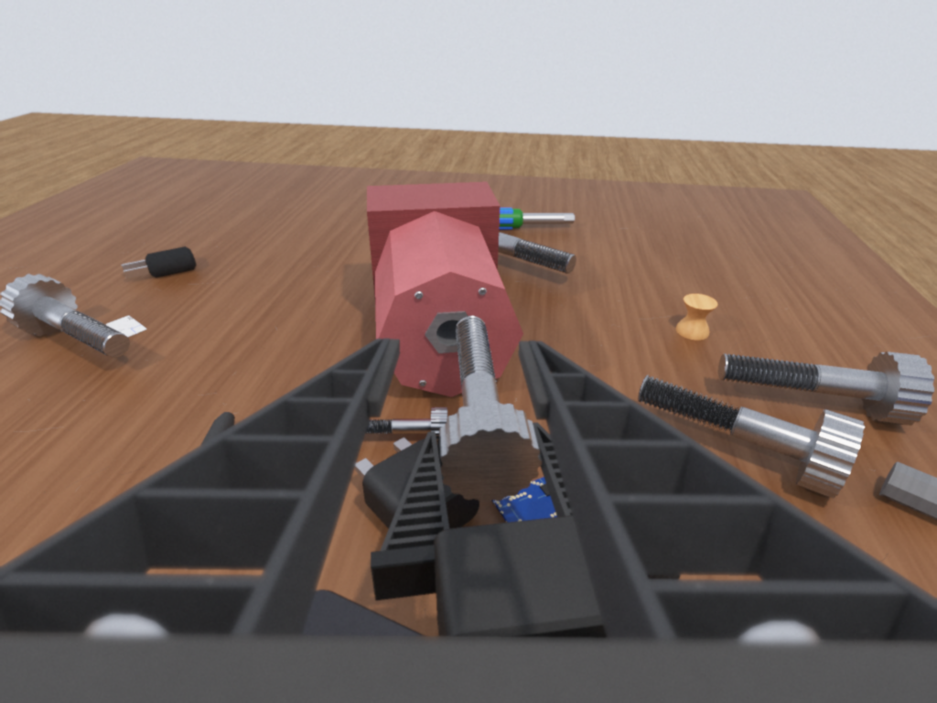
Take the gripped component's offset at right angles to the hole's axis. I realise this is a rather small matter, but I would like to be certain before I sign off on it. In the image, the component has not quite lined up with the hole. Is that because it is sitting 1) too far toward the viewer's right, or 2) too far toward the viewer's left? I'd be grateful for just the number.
1

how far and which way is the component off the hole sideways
10.3 mm right

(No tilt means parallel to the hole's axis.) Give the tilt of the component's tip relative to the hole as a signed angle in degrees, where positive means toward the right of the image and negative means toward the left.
+4°

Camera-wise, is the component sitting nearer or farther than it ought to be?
nearer

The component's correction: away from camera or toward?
Away from the camera.
